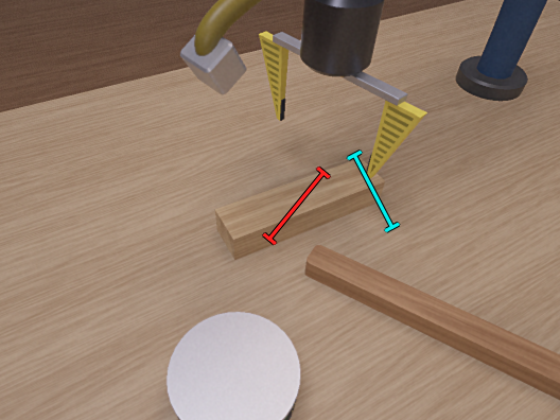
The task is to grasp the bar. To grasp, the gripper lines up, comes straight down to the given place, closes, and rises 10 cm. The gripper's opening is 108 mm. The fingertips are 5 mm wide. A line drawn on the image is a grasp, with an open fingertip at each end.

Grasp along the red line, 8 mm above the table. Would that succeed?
No
